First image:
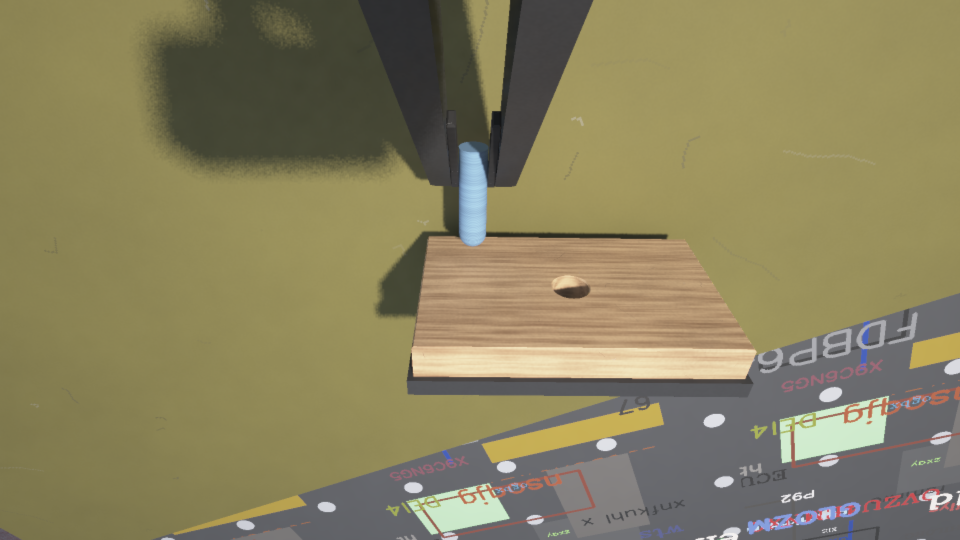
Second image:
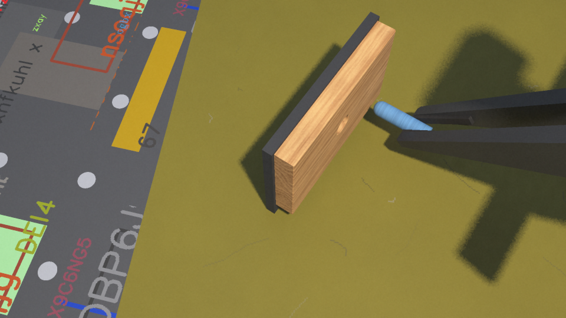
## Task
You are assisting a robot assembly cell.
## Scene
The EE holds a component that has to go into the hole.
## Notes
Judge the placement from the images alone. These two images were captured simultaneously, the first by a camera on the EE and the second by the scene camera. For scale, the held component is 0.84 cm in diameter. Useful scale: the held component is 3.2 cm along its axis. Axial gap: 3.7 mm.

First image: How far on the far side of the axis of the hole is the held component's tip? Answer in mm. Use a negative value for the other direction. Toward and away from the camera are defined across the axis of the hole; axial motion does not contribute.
14.0
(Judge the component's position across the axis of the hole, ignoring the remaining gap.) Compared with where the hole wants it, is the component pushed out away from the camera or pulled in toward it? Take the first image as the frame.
Pushed out
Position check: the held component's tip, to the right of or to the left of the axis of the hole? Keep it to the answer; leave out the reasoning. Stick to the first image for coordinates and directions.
Left
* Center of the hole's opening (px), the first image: (570, 286)
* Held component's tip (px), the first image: (472, 244)
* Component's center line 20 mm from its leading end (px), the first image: (473, 186)
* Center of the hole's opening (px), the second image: (342, 124)
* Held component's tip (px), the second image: (374, 105)
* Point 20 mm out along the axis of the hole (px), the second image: (378, 144)
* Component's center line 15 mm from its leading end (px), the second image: (399, 118)
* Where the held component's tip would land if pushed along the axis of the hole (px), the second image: (368, 102)
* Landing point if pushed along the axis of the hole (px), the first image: (472, 254)
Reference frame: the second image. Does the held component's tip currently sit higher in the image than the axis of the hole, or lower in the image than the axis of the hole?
Higher
